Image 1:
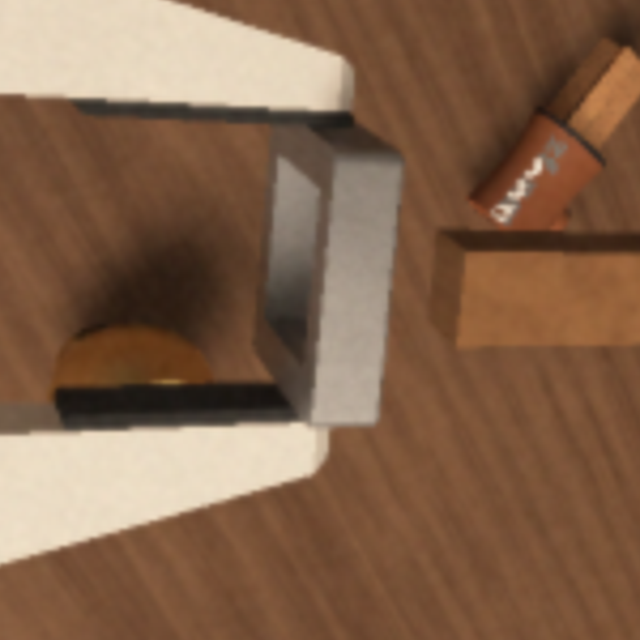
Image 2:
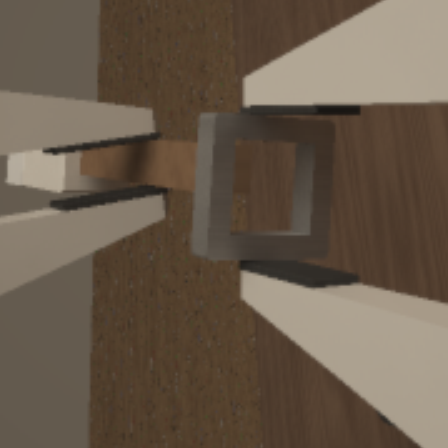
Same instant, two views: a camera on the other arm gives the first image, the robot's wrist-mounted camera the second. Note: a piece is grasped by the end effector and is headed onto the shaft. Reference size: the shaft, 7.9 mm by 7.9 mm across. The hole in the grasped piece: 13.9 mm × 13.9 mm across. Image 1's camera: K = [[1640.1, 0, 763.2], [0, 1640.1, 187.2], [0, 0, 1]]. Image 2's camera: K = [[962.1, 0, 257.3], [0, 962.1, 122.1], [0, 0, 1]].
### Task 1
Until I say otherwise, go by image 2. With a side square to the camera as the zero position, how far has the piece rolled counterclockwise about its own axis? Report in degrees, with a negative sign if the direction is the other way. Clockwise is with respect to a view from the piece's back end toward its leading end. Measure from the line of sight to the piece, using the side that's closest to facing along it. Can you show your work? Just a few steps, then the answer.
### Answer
Across its leading end, its midline runs from [251, 255] to [259, 116]
Square to the camera, that would run from [246, 255] to [264, 117]
So it's rolled about 5° counterclockwise
Answer: 5
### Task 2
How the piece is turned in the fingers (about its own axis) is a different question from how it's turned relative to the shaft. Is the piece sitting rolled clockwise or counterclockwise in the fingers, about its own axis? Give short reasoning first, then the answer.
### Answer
Across its leading end, its midline runs from [251, 255] to [259, 116]
Square in the fingers, that would run from [254, 255] to [256, 116]
So it's rolled about 3° clockwise
Answer: Clockwise
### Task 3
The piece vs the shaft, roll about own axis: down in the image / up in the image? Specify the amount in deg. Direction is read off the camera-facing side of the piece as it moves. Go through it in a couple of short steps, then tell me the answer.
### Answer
Across its leading end, its midline runs from [251, 255] to [259, 116]
Matched to the shaft, that would run from [251, 255] to [259, 116]
So it's rolled about 0°
Answer: 0 degrees
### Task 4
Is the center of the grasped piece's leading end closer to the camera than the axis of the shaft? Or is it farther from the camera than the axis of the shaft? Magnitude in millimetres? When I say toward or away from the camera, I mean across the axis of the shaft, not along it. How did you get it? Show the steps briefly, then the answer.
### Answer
Image 2: leading end at [255, 185], shaft at [230, 169]
Image 1: leading end at [356, 258], shaft at [446, 286]
Let g be the gap along the axis, d the offset away from image 2's camera, and s the offset downward in image 2
s ≈ 2.2 mm
In image 2 it looks 4.1 mm out along the axis: 0.5 g + 0.87 d - 0.01 s = 4.1
In image 1 it looks 7.1 mm out along the axis: 0.95 g + 0.3 d - 0.1 s = 7.1
Solving: g = 7.6 mm, d = 0.4 mm
Answer: 0.4 mm farther
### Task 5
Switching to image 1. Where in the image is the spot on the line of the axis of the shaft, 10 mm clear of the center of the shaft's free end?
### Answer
[324, 286]
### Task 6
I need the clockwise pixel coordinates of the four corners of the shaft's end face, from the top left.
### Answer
[436, 228], [466, 251], [456, 346], [427, 319]
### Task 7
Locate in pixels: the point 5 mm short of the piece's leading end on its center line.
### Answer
[292, 257]
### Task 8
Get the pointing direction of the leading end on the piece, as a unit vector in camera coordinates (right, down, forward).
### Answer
[0.87, 0.04, 0.49]
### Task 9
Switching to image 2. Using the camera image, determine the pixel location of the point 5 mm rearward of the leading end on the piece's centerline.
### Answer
[273, 188]
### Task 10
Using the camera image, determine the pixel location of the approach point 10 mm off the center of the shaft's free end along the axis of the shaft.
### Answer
[263, 172]
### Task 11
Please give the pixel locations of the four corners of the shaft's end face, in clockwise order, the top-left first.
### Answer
[209, 143], [252, 145], [250, 194], [206, 193]
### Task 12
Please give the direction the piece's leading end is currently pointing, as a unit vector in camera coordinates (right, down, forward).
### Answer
[-0.52, -0.01, 0.85]
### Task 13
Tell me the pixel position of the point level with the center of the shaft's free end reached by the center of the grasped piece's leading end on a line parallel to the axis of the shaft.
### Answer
[230, 182]
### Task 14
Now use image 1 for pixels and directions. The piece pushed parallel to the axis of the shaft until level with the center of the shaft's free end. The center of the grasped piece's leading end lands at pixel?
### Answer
[447, 259]
